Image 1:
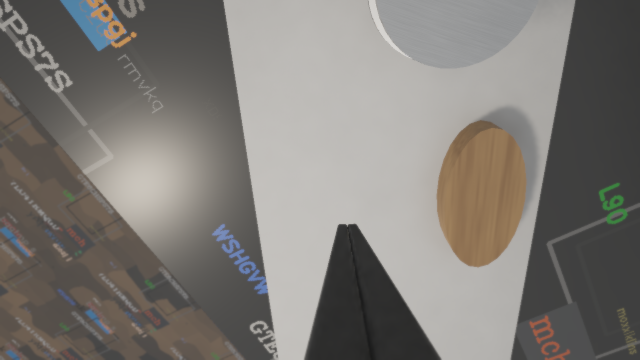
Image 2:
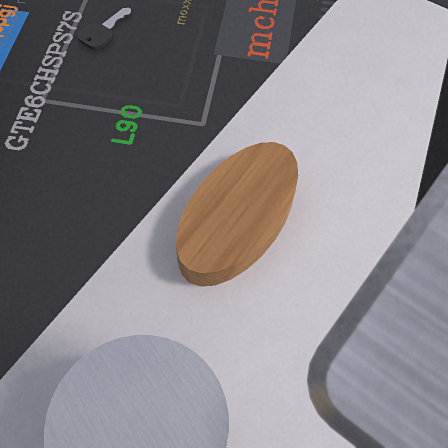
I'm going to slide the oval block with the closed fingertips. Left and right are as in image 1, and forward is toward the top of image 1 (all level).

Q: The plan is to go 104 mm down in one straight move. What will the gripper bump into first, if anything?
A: Nothing
